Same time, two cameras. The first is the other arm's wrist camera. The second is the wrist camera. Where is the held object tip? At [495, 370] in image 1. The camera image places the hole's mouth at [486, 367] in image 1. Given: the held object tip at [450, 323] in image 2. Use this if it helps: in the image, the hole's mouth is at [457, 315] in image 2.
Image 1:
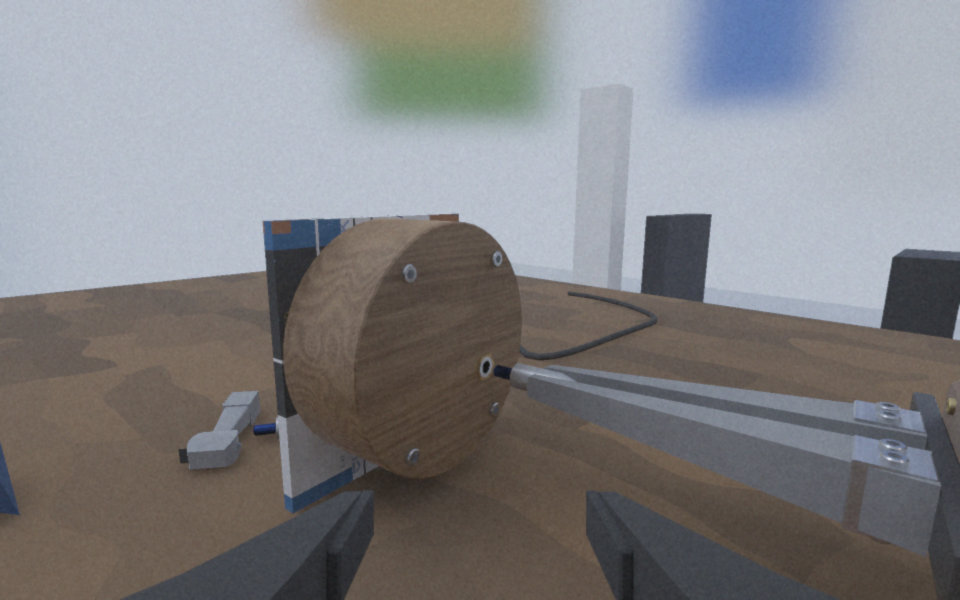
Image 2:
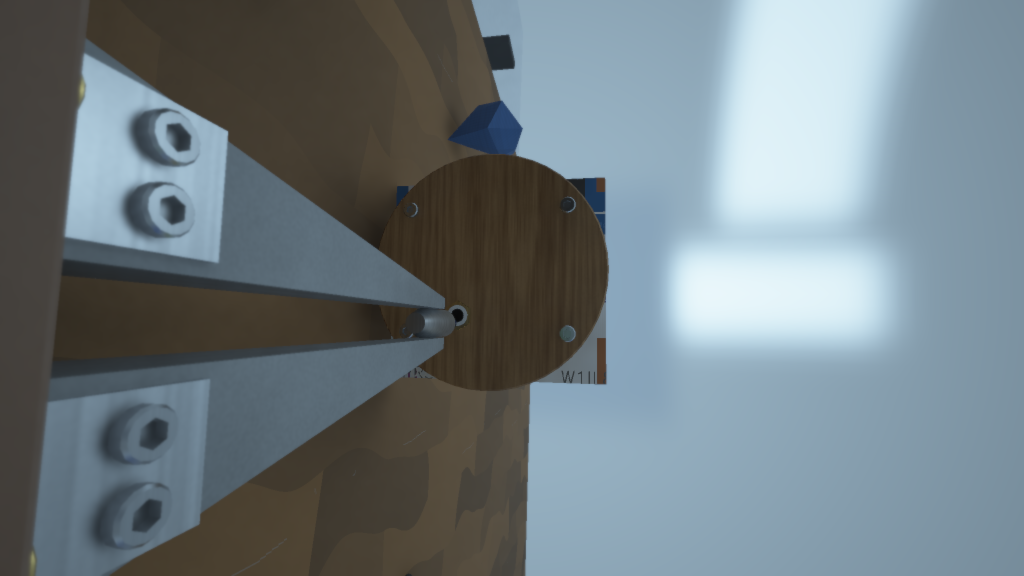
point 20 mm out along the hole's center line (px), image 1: [525, 376]
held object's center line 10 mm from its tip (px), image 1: [514, 375]
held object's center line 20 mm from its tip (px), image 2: [434, 323]
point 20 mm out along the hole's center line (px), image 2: [441, 314]
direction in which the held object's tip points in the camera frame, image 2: [0.17, 0.09, 0.98]
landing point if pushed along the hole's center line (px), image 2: [452, 323]
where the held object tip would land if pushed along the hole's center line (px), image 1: [490, 369]

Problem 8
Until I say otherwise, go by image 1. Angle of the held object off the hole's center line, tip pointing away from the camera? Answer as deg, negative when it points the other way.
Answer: 0

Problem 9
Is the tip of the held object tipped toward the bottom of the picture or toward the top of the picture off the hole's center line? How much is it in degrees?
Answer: 0°

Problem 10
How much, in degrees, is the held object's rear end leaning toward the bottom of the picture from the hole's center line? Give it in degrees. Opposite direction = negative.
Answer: 0

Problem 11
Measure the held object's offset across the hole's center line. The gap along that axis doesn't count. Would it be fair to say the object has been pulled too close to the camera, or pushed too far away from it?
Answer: pushed

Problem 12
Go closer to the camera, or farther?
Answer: Closer.

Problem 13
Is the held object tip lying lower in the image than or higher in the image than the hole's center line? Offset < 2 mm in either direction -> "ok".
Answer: ok
